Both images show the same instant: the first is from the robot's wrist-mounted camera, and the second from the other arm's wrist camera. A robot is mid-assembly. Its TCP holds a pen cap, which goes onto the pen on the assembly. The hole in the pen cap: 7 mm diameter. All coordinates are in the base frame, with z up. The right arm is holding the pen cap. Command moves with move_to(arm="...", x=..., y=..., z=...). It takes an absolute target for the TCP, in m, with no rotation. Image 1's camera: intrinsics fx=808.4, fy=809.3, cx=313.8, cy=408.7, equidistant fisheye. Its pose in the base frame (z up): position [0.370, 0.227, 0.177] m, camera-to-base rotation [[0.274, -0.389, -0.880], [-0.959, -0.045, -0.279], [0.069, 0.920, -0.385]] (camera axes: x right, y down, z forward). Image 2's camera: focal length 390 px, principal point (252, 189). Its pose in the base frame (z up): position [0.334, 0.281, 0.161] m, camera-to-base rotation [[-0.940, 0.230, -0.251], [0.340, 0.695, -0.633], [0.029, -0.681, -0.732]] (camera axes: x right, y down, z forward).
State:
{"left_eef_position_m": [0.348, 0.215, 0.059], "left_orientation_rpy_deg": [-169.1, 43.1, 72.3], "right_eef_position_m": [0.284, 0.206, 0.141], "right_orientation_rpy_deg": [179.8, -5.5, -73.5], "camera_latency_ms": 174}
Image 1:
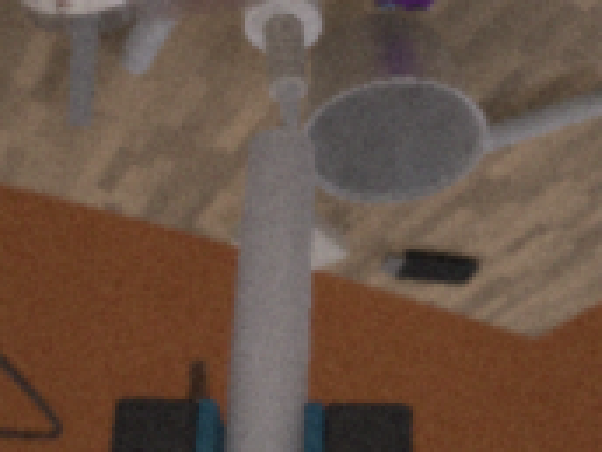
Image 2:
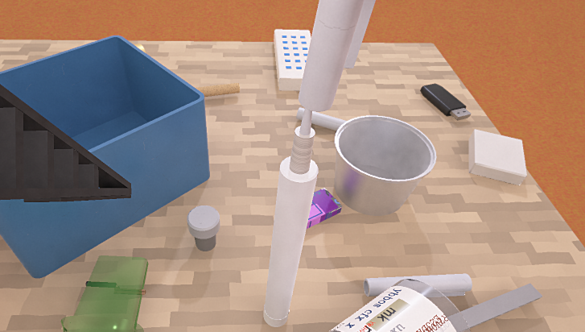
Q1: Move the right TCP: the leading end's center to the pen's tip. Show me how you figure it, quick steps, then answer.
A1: Now at [0.284, 0.206, 0.141]
Move by [0.001, -0.001, -0.002]
x: 0.284 + 0.001 = 0.285
y: 0.206 - 0.001 = 0.205
z: 0.141 - 0.002 = 0.139
Answer: move_to(arm="right", x=0.285, y=0.205, z=0.139)
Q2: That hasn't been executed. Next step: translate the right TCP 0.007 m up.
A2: move_to(arm="right", x=0.284, y=0.206, z=0.148)
